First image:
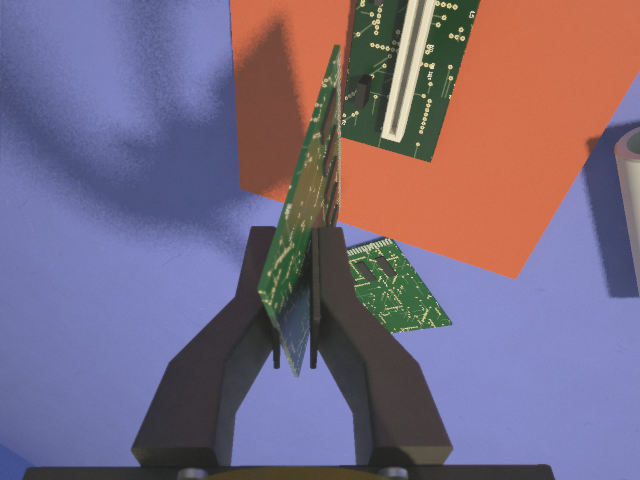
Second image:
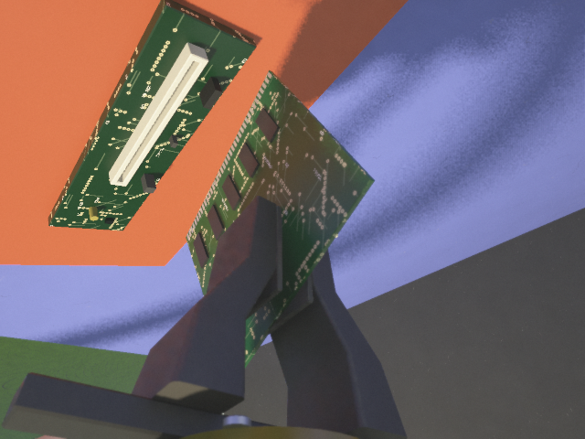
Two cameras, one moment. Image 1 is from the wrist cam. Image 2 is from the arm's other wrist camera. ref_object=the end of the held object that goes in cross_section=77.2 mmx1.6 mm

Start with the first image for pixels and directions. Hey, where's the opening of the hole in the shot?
[412, 36]

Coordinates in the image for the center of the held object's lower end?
[338, 141]

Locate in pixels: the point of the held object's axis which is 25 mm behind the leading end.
[321, 204]

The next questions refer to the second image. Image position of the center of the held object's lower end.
[224, 162]

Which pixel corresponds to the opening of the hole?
[154, 129]

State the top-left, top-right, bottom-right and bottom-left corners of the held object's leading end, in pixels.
[266, 74], [270, 75], [190, 234], [186, 234]

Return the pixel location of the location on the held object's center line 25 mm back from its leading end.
[244, 199]

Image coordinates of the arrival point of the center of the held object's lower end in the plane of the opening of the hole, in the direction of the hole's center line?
[203, 97]

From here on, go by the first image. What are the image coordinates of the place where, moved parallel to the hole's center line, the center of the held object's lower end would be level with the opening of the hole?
[370, 95]

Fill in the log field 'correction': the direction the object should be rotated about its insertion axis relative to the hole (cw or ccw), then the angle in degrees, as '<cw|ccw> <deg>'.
cw 2

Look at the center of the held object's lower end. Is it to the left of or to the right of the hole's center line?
left

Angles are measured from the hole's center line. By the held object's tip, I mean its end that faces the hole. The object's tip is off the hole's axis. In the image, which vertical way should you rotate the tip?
Down

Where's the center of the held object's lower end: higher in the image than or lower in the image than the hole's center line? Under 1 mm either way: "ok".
lower

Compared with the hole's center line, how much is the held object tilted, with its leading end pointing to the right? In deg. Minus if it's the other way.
-8

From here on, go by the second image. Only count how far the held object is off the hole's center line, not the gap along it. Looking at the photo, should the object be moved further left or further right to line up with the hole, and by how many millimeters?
Further left, 24.0 mm

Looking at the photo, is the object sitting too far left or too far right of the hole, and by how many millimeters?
Too far right, 24.0 mm

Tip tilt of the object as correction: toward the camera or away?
As correction, the tip should be tilted 19° toward the camera.

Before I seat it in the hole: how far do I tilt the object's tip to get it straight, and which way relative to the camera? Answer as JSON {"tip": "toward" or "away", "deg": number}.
{"tip": "toward", "deg": 19}
